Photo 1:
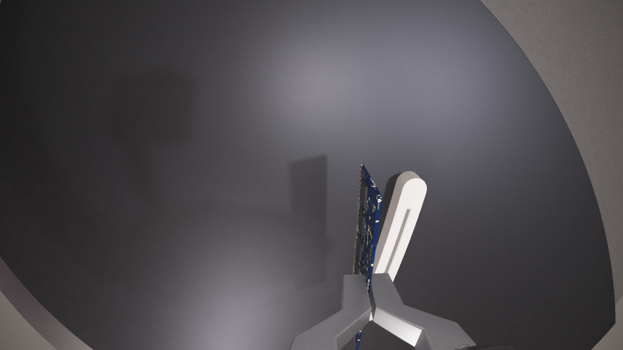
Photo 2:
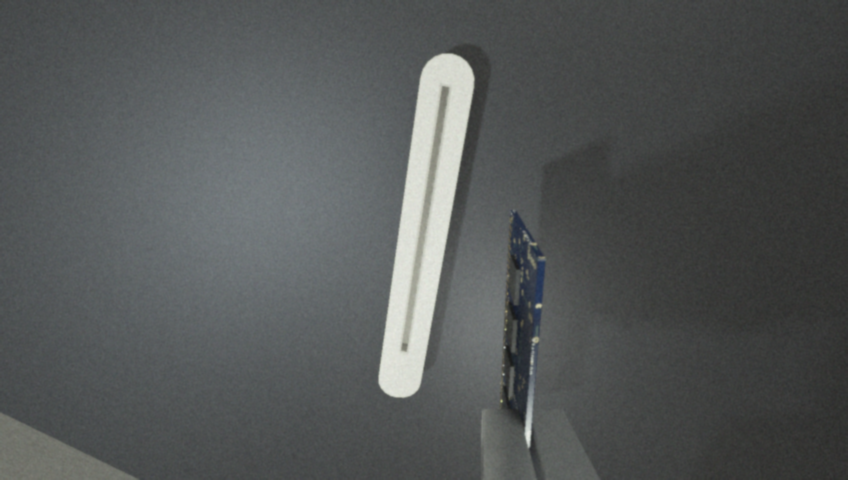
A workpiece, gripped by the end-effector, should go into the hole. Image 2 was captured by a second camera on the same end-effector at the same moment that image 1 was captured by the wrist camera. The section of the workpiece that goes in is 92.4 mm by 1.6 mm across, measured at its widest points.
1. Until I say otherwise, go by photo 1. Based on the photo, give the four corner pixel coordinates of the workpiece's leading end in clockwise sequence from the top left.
(359, 169), (363, 169), (351, 301), (349, 301)

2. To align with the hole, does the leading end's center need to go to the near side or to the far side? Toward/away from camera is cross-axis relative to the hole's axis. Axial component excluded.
far side

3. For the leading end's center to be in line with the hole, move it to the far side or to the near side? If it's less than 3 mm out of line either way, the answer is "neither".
far side

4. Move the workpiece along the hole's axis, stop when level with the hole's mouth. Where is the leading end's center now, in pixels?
(352, 230)

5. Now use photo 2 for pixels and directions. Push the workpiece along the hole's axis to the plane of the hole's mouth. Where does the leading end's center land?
(497, 322)

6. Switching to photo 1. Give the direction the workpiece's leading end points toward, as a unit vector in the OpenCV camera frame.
[0.01, -0.33, 0.94]

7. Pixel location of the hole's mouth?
(387, 270)

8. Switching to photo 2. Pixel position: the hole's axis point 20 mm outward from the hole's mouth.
(420, 256)

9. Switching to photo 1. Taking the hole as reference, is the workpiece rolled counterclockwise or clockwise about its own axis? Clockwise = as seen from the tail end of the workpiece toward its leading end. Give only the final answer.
counterclockwise

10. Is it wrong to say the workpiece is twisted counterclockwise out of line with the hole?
No

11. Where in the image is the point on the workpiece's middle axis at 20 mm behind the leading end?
(361, 269)

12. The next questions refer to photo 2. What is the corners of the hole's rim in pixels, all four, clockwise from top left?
(441, 91), (448, 92), (407, 349), (401, 348)

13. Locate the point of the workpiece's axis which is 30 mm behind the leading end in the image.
(522, 420)

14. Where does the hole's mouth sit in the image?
(422, 233)

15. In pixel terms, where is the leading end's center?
(504, 350)

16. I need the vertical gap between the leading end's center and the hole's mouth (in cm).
1.7 cm

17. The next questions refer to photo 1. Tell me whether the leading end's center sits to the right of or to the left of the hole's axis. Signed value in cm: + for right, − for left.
-1.4

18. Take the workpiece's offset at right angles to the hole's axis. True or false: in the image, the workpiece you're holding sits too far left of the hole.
True

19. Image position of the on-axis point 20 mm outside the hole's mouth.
(394, 290)

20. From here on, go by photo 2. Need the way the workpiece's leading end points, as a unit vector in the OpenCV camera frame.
[0.02, -0.33, 0.94]

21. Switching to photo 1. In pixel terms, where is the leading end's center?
(356, 246)
